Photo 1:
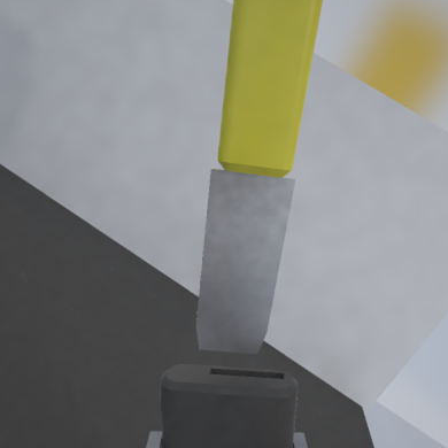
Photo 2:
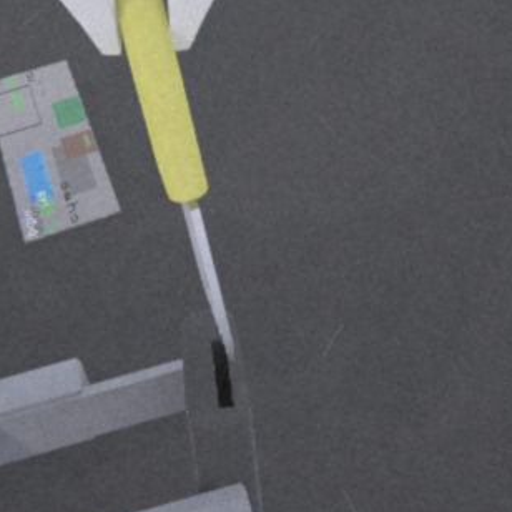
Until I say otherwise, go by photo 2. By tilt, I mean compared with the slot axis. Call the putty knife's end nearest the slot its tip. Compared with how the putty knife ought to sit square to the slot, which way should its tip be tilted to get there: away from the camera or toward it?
Toward it
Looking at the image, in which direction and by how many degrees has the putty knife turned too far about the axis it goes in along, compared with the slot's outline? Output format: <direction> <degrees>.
counterclockwise 9
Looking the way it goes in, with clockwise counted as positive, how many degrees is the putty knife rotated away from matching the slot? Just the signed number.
-9
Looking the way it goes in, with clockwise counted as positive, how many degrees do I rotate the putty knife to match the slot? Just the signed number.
+9
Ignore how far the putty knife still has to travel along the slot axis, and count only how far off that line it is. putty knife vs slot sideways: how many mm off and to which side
2 mm, right
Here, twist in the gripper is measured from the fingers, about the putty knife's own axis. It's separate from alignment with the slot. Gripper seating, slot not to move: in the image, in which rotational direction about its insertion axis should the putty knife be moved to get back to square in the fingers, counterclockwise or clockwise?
Clockwise
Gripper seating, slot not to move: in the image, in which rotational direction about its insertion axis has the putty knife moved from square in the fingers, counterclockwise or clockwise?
Counterclockwise
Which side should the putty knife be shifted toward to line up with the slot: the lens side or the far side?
the lens side
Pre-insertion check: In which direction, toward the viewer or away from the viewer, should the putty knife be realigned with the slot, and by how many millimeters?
Toward the viewer, 6 mm
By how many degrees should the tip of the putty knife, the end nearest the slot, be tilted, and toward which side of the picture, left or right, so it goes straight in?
5° to the left
